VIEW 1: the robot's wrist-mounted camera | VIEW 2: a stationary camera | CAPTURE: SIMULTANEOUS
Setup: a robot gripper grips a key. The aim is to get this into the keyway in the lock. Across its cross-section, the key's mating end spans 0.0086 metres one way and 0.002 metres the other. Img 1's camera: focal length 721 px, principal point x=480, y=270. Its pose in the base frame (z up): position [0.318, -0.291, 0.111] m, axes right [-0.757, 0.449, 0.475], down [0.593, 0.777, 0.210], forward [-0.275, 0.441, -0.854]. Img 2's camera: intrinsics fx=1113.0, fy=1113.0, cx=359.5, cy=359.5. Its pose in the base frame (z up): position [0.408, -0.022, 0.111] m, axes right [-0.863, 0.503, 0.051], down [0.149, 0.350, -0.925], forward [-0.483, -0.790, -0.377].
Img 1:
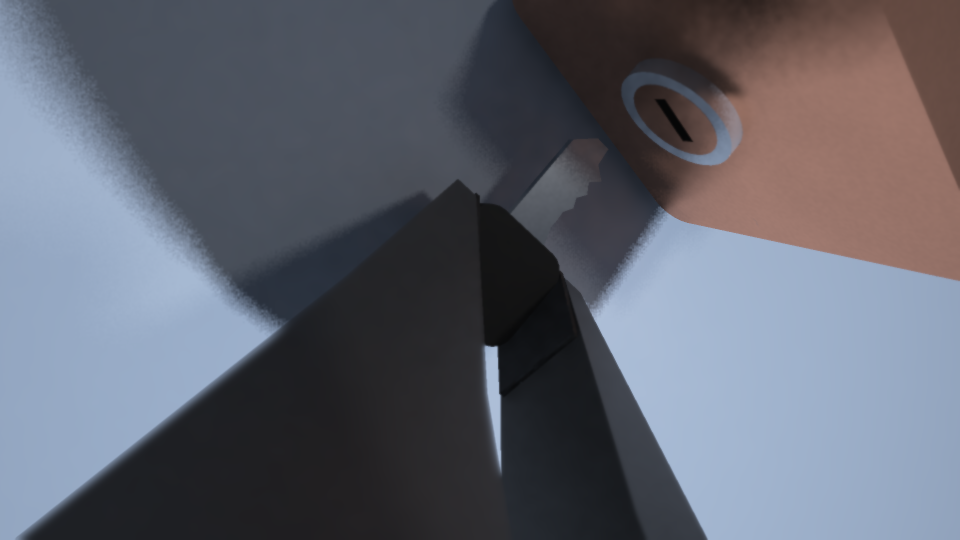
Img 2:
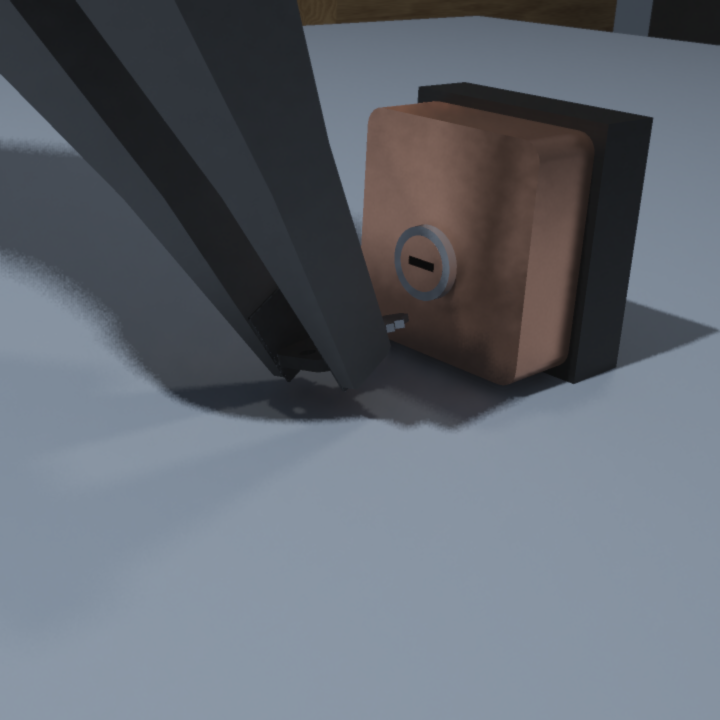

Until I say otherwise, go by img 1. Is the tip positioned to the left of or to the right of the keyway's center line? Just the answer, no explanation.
left
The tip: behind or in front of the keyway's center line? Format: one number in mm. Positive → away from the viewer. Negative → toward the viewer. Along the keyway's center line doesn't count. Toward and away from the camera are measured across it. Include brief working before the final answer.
Img 1: tip at x=600, y=143, keyway at x=674, y=120
Img 2: tip at x=404, y=317, keyway at x=421, y=263
Let g be the gap along the axis, d the offset away from img 1's camera, and s the offset to the right in img 1
s ≈ -6.6 mm
In img 1 it looks 9.9 mm out along the axis: 0.89 g + 0.47 d + 0.02 s = 9.9
In img 2 it looks 12.2 mm across the axis (down is positive): 0.99 d - 0.14 s = 12.2
Solving: g = 5.3 mm, d = 11.4 mm
Answer: +11.4
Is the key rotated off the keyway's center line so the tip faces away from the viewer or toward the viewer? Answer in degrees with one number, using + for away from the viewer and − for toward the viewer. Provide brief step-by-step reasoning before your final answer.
If it were straight, the key would be seen about 67° from end-on
It's seen about 72° from end-on
Its tail end leans 72 - 67 = 5° away from the viewer, so its tip points toward the viewer
Answer: -5
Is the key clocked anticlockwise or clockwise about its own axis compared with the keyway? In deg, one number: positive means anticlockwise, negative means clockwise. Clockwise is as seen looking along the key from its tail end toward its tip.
+12
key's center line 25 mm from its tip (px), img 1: x=502, y=259
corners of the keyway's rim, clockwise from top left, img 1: x=654, y=98, x=665, y=98, x=693, y=142, x=682, y=141
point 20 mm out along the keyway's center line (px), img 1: x=593, y=220
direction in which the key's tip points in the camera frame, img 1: [0.64, -0.76, 0.07]
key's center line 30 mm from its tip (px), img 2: x=320, y=353
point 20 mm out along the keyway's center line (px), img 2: x=364, y=277
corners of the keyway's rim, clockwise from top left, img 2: x=409, y=255, x=434, y=263, x=433, y=272, x=408, y=263
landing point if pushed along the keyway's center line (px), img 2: x=419, y=312
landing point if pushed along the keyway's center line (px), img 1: x=619, y=120
